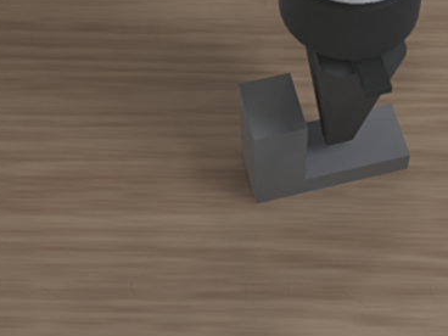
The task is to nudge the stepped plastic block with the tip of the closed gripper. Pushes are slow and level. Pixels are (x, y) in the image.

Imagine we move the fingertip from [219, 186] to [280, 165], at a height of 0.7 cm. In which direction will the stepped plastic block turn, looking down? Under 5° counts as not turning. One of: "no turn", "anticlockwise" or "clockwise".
no turn
